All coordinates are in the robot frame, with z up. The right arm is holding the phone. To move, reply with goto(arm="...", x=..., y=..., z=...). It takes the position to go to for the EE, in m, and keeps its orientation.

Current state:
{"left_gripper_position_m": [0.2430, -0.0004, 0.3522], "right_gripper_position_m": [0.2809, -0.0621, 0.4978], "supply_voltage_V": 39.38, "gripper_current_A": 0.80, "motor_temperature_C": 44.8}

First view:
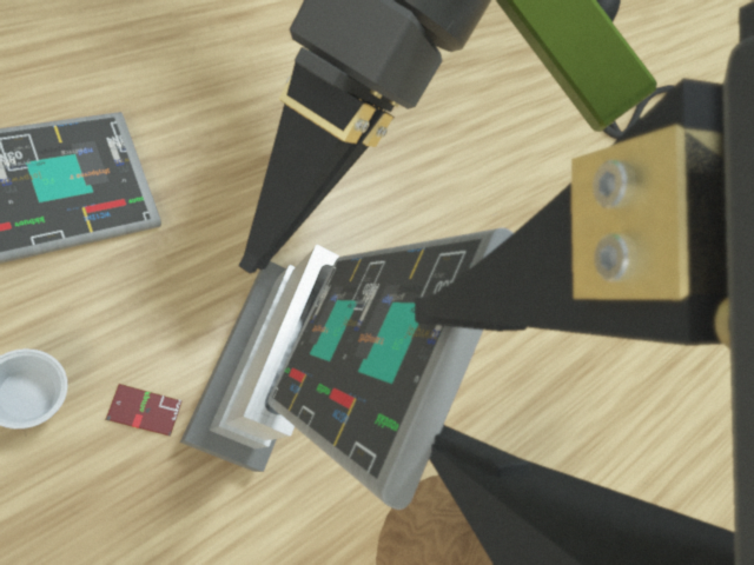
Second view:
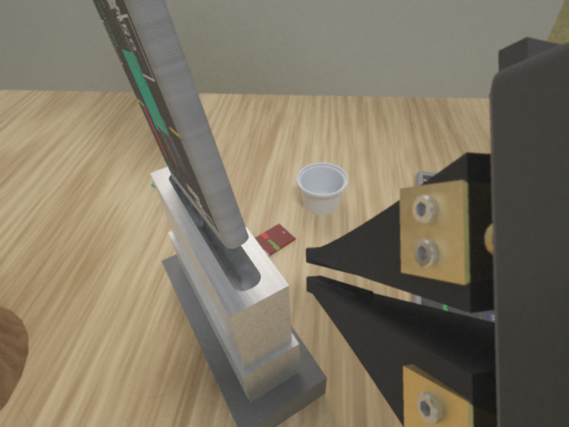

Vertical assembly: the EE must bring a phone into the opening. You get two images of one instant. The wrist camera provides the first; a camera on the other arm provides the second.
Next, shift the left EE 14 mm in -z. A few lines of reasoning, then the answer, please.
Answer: Now at [0.2430, -0.0004, 0.3522]
Move by [0.0000, 0.0000, -0.0140]
x: 0.2430 + 0.0000 = 0.2430
y: -0.0004 + 0.0000 = -0.0004
z: 0.3522 - 0.0140 = 0.3382
So: goto(arm="left", x=0.2430, y=-0.0004, z=0.3382)
